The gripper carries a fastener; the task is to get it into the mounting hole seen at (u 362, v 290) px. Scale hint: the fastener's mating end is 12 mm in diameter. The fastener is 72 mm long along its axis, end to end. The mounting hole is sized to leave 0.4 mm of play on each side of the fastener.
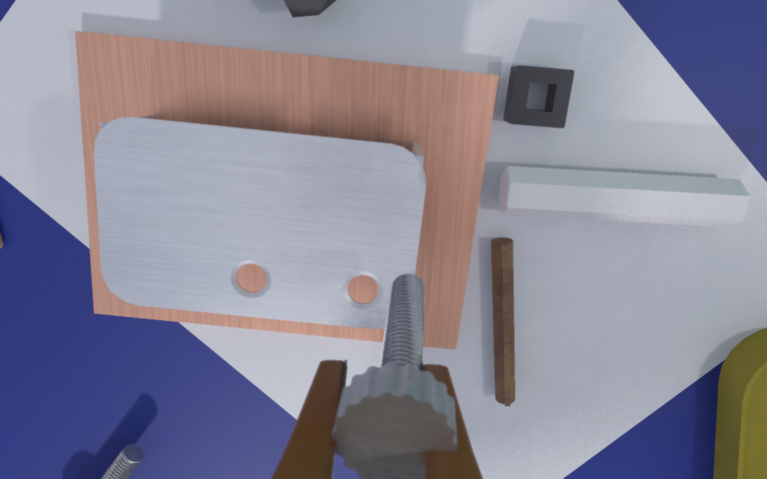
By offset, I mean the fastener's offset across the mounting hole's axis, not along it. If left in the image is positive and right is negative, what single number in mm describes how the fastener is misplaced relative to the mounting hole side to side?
-16.9 mm

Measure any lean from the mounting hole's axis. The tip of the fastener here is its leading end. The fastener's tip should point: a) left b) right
a

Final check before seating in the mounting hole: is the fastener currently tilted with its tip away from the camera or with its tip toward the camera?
It is tilted with its tip 7° toward the camera.

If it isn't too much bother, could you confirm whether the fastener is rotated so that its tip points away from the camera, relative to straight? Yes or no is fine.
No

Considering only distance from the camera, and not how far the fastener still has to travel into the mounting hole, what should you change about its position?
Move it farther from the camera

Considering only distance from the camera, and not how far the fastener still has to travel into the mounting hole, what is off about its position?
It is too close to the camera

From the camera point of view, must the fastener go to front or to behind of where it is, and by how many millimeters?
To behind, 12.4 mm
